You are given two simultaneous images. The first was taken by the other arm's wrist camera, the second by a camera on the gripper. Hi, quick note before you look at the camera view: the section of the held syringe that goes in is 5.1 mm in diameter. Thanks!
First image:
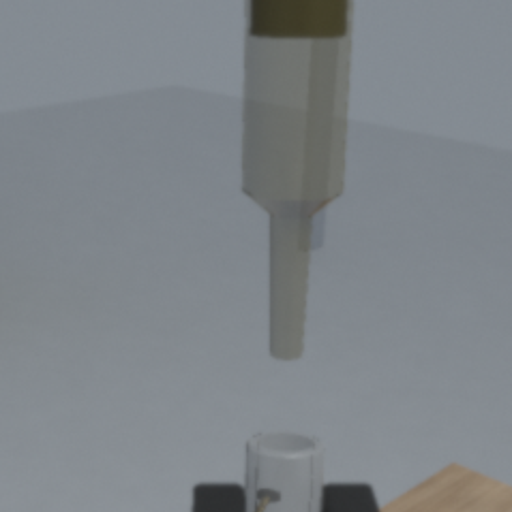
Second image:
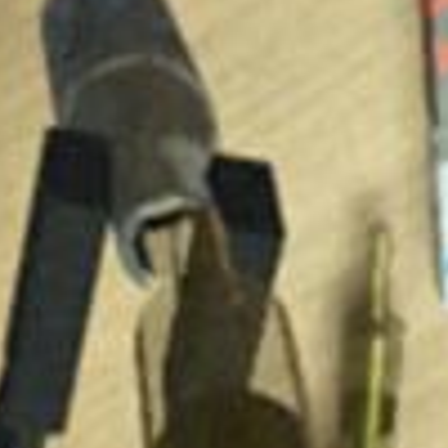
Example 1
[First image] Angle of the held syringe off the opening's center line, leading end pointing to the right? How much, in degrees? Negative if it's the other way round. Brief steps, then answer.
Leading end at [286, 354]
30 mm back along its center line: [294, 116]
If it were straight, that would be at [295, 113]
The difference has a component of 0.0 px to the left
At about 8.47 px/mm, that's 0.0 / 8.47 = 0.0 mm
Its rear end leans asin(0.0 / 30) = 0° that way
Final answer: 0

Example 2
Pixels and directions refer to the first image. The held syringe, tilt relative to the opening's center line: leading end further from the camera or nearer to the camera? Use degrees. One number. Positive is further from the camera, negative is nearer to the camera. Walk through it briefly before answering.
If it were straight, the held syringe would be seen about 76° from end-on
It's seen about 69° from end-on
Its rear end leans 76 - 69 = 7° nearer to the camera, so its leading end points further from the camera
Final answer: 7

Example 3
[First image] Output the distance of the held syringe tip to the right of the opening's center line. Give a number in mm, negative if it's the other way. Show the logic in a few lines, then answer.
Leading end at [286, 354], opening at [285, 442]
Gap along the axis ≈ 10.2 mm
Pushed straight in, it lands at [283, 430]
Its miss has a component of 2.7 px to the left
Scale that way ≈ 7.9 px/mm
Offset = 2.7 / 7.9 = 0.3 mm
Final answer: -0.3

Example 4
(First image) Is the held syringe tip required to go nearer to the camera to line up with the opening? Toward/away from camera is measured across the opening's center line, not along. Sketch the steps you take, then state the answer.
The first image: leading end at [286, 354], opening at [285, 442]
The second image: leading end at [195, 228], opening at [171, 243]
Let g be the gap along the axis, d the offset away from the first image's camera, and s the offset to the right in the first image
s ≈ -0.3 mm
In the first image it looks 11.1 mm out along the axis: 0.95 g + 0.32 d = 11.1
In the second image it looks -0.7 mm out along the axis: 0.32 g - 0.8 d + 0.52 s = -0.7
Solving: g = 10.1 mm, d = 4.7 mm
Final answer: Yes

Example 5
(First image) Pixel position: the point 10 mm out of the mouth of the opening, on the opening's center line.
[288, 365]

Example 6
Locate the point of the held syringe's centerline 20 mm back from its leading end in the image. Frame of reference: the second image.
[212, 334]

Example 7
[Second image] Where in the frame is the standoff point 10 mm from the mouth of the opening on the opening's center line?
[182, 279]

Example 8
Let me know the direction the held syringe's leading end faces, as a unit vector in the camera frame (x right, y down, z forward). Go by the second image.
[-0.02, -0.37, 0.93]

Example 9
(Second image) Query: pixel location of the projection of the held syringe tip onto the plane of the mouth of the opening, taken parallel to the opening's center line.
[183, 194]

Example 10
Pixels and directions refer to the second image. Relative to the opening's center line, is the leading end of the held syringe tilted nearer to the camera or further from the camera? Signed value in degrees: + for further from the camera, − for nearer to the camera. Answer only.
-6

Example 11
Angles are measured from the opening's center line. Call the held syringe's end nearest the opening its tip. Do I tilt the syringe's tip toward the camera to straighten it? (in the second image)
No.

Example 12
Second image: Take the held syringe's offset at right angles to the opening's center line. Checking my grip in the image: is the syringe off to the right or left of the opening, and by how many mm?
Right, 2.3 mm

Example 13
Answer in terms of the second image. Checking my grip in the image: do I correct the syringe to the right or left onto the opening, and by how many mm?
Left, 2.3 mm

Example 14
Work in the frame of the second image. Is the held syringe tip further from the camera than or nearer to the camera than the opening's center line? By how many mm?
4.1 mm nearer

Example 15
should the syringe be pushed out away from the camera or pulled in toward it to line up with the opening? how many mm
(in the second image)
pushed out away from the camera, 4.1 mm
